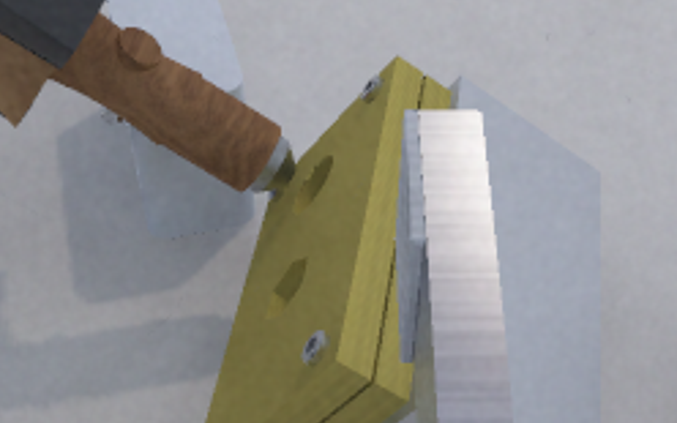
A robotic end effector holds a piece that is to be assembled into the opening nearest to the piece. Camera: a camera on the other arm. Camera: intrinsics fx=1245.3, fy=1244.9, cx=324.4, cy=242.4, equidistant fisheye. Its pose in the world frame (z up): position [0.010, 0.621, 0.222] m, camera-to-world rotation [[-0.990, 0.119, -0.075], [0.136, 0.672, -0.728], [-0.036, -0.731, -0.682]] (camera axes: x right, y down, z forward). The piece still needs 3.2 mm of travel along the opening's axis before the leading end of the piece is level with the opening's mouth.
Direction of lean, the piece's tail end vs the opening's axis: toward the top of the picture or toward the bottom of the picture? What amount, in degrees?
0°

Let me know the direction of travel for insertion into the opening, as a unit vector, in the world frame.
[-0.77, 0.23, -0.59]

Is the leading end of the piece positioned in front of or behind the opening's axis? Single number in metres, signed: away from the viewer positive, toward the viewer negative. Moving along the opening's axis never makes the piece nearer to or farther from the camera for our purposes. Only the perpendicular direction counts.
0.0050

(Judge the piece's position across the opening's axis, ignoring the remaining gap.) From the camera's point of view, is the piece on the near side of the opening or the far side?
The far side.

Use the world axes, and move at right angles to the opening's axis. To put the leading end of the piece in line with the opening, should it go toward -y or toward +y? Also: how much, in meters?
+y, 0.0037 m

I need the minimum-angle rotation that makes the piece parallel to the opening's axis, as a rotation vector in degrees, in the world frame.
[0, 0, 0]
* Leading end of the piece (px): (289, 177)
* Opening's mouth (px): (312, 184)
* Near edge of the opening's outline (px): (320, 189)
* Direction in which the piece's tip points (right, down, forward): [0.82, 0.50, 0.29]
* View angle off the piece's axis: 76°
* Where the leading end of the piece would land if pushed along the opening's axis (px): (303, 186)
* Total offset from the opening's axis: 0.0052 m
